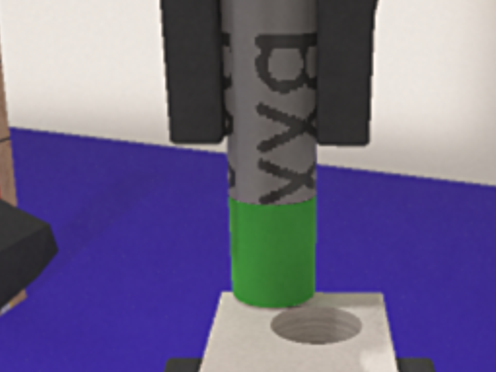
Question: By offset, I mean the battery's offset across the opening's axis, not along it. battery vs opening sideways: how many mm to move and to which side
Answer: 7.1 mm, right
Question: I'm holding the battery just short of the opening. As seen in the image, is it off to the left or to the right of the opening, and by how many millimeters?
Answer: To the left, 7.1 mm
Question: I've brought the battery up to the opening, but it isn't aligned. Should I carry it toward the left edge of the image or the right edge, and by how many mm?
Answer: The right edge, 7.1 mm
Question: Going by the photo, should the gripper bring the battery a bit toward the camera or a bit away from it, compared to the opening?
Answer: A bit toward the camera, 12.7 mm.
